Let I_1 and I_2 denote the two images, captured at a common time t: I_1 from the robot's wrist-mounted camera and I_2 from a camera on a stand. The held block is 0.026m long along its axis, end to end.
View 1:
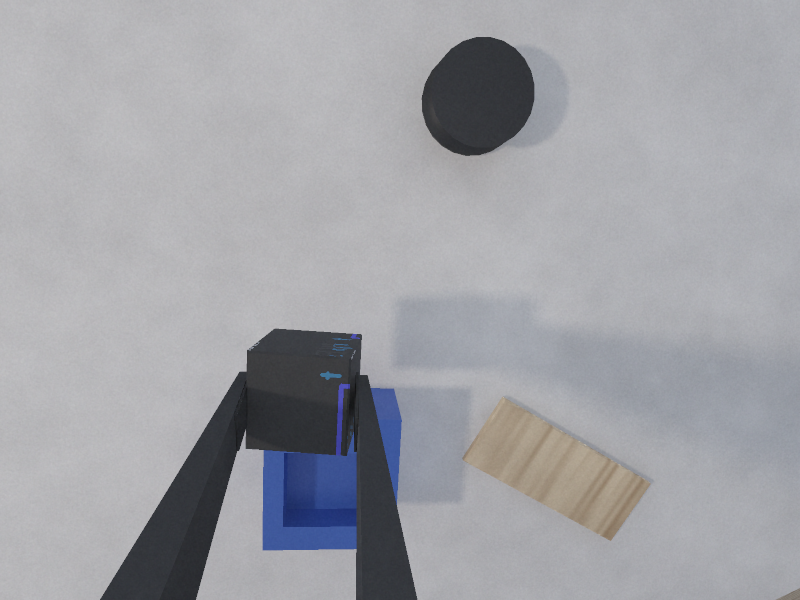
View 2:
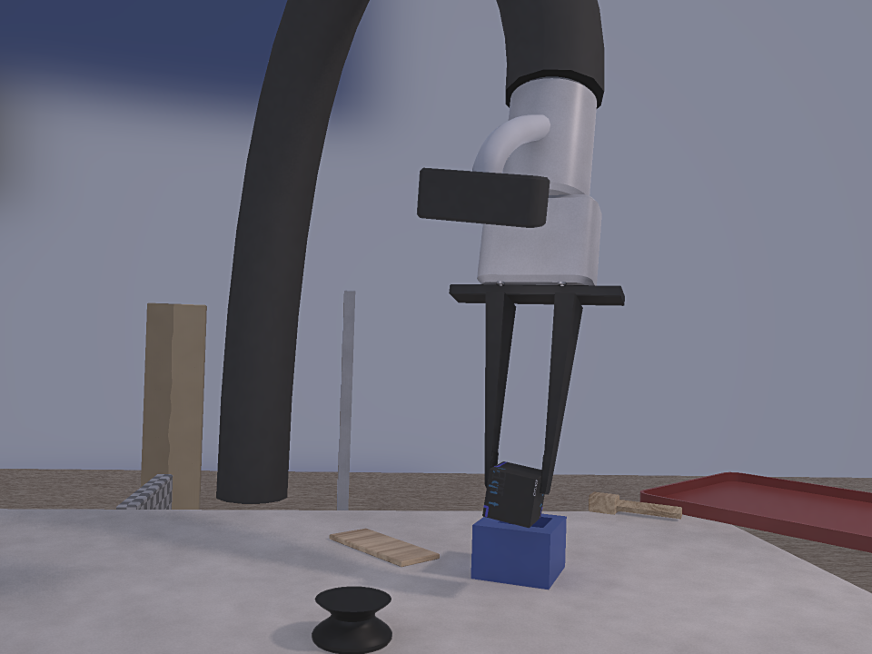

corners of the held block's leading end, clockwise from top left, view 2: (483, 516), (496, 507), (539, 517), (528, 528)
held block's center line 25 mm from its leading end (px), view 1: (297, 403)
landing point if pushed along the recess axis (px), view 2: (511, 538)
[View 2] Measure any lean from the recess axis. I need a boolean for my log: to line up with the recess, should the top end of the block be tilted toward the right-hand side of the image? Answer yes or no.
no
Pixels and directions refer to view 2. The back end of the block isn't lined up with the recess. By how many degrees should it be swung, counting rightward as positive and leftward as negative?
-7°
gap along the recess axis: 11.1 mm
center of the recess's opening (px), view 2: (525, 520)
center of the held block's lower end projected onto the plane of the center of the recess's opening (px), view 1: (319, 362)
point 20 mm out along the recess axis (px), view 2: (526, 485)
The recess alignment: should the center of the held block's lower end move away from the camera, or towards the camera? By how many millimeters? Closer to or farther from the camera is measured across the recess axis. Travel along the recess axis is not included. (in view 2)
away, 43.2 mm
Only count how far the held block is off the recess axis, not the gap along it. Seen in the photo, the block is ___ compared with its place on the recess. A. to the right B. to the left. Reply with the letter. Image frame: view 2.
B
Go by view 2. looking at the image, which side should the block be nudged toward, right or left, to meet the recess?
right
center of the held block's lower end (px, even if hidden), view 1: (317, 373)
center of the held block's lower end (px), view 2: (512, 517)
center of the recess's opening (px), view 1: (324, 490)
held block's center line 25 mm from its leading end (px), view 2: (519, 470)
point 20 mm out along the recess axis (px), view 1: (320, 527)
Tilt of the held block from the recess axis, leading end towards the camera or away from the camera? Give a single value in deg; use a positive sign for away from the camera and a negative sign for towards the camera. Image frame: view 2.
2
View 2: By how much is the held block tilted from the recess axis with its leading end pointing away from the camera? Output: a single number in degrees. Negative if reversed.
2
